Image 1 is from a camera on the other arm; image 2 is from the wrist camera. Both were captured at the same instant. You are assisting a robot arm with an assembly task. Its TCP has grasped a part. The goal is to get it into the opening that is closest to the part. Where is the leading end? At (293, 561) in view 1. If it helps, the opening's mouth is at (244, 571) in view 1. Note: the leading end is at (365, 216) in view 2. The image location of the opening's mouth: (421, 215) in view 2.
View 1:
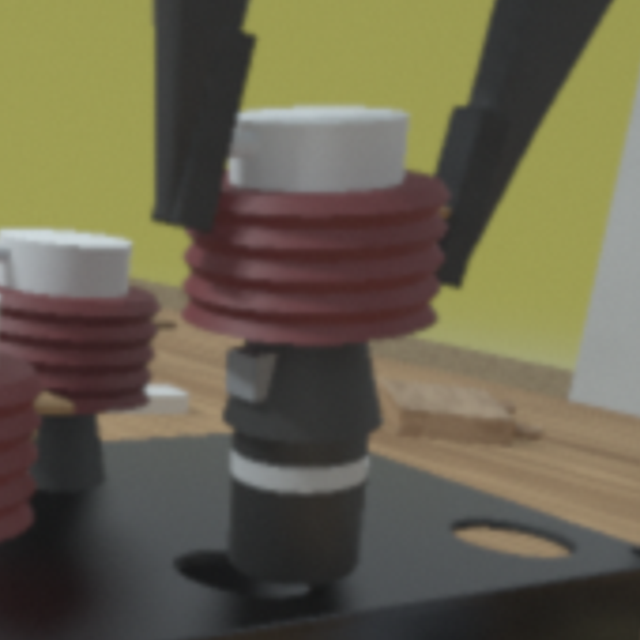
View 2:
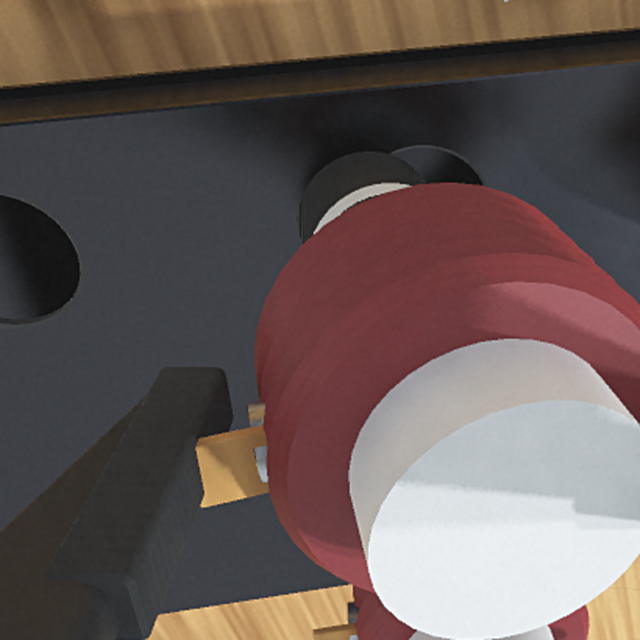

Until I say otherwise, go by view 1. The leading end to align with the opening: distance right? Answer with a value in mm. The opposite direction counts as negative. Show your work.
Leading end at (293, 561), opening at (244, 571)
Gap along the axis ≈ 1.6 mm
Pushed straight in, it lands at (291, 569)
Its miss has a component of 46.9 px right
Scale that way ≈ 5.48 px/mm
Offset = 46.9 / 5.48 = 8.6 mm
Answer: -8.6
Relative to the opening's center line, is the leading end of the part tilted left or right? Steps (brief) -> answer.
Leading end at (293, 561)
50 mm back along its center line: (309, 290)
If it were straight, that would be at (336, 288)
The difference has a component of 26.9 px left
At about 5.9 px/mm, that's 26.9 / 5.9 = 4.6 mm
Its rear end leans asin(4.6 / 50) = 5° that way, so its leading end points right
Answer: Right
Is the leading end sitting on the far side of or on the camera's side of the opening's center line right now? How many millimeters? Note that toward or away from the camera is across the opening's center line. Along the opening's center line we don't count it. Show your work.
View 1: leading end at (293, 561), opening at (244, 571)
View 2: leading end at (365, 216), opening at (421, 215)
Let g be the gap along the axis, d the offset away from view 1's camera, and s the offset to the right in view 1
s ≈ 8.6 mm
In view 1 it looks 3.2 mm out along the axis: 0.95 g + 0.3 d - 0.01 s = 3.2
In view 2 it looks -9.5 mm across the axis (right is positive): -0.82 d - 0.57 s = -9.5
Solving: g = 1.7 mm, d = 5.6 mm
Answer: Far side, 5.6 mm
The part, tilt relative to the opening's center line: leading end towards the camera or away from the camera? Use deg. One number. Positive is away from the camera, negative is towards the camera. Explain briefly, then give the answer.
If it were straight, the part would be seen about 73° from end-on
It's seen about 68° from end-on
Its rear end leans 73 - 68 = 5° towards the camera, so its leading end points away from the camera
Answer: 5
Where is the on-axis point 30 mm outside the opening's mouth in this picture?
(267, 411)
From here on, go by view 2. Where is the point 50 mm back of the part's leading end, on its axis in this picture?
(439, 364)
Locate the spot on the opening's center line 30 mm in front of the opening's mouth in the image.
(445, 293)
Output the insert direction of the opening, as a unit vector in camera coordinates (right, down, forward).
[-0.14, -0.49, 0.86]
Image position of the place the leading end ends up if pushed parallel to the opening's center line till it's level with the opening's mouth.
(365, 212)
